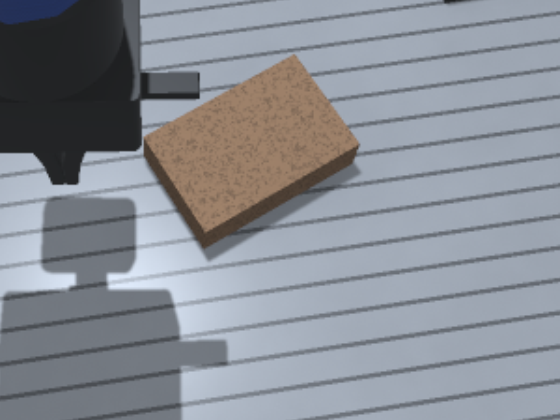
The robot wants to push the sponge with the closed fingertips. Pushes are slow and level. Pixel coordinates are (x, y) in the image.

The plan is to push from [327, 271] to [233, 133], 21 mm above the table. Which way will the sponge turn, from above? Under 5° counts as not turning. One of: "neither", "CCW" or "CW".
CW
